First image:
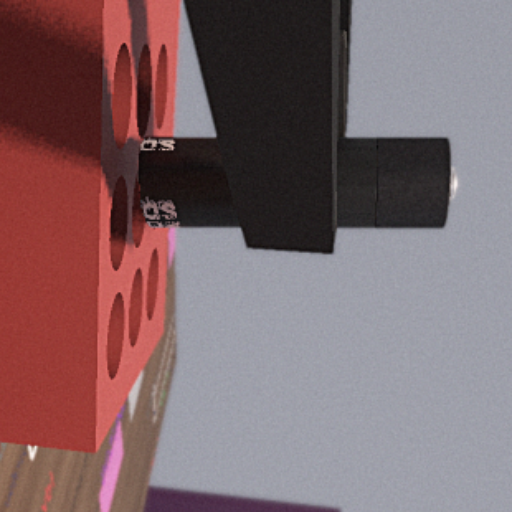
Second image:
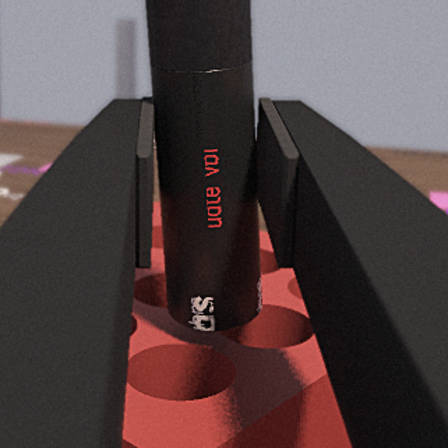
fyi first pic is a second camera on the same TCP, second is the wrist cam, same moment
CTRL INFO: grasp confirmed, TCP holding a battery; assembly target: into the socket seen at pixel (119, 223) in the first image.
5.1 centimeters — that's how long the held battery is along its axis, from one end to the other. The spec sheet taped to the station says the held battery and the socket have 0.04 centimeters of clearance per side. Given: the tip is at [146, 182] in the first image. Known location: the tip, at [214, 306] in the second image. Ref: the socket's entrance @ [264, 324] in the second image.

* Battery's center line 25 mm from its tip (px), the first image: [296, 183]
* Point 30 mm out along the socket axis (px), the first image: [299, 248]
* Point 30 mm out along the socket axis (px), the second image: [270, 132]
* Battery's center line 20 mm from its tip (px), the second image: [207, 182]
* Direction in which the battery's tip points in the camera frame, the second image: [0.06, 0.96, 0.25]
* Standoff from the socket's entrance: 3.5 mm
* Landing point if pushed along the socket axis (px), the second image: [214, 328]
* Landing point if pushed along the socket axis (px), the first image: [125, 180]
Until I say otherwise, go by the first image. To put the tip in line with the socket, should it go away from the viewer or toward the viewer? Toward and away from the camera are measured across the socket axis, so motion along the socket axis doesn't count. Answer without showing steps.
Toward
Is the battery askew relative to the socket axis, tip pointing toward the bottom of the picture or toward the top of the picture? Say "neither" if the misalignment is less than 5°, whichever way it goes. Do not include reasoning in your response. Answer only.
Down
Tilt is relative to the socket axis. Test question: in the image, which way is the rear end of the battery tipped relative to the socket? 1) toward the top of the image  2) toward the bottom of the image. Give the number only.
1
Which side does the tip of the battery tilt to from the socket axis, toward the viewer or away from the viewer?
Away
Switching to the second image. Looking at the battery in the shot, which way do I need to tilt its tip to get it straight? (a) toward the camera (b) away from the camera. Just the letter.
a
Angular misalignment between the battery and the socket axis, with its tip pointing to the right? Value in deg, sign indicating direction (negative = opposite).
4
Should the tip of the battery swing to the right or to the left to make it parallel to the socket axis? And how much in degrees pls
Left, 4°
